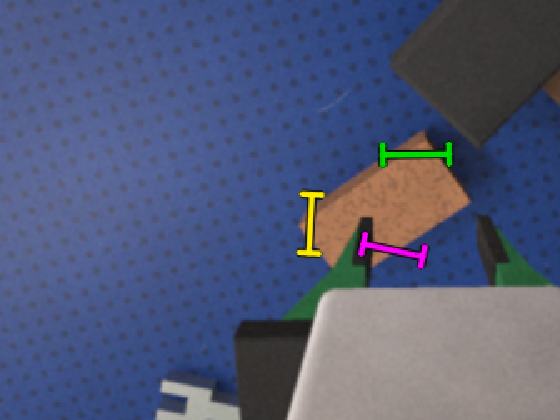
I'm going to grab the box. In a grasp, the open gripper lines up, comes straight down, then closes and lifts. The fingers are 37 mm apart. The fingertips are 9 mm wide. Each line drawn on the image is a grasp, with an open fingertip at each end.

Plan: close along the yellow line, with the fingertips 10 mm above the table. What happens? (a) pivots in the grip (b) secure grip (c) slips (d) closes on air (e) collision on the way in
c
